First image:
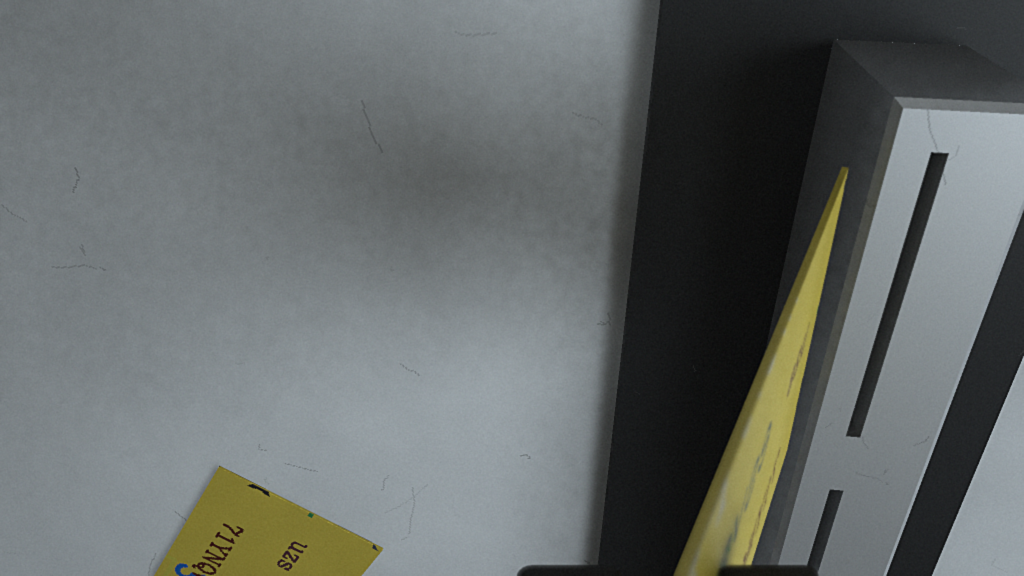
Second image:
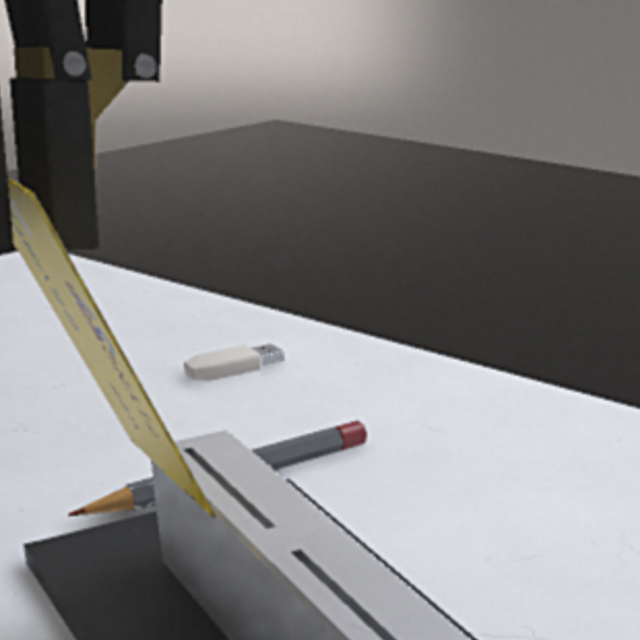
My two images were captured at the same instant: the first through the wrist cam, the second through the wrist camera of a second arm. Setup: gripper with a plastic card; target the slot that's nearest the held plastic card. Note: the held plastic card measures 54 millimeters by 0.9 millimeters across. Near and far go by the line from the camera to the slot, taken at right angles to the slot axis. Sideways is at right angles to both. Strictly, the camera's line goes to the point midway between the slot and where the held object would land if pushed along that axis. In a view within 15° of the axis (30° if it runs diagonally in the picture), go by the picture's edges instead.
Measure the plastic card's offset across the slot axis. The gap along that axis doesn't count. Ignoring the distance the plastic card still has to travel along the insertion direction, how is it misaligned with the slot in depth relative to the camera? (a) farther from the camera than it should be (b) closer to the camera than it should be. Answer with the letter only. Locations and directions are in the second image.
b

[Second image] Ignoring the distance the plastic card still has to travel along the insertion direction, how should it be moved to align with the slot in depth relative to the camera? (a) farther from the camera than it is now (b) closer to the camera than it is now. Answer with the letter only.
a

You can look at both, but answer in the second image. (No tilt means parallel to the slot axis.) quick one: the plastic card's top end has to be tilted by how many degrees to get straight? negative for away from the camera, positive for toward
-8.1°

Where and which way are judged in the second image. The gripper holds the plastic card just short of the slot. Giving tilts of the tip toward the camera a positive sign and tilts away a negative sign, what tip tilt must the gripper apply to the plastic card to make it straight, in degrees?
+8.1°

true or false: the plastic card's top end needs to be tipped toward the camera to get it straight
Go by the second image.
false

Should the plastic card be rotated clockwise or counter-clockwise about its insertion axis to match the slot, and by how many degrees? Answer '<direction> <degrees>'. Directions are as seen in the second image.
clockwise 1.6

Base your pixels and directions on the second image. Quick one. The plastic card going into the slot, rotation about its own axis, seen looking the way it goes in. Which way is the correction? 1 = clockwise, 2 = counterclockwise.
1

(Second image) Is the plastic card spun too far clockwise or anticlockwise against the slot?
anticlockwise

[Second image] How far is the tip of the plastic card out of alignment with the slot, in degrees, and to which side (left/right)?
19.8 degrees, right

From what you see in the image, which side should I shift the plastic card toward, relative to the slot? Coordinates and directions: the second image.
The right

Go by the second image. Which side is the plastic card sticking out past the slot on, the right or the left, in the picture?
left
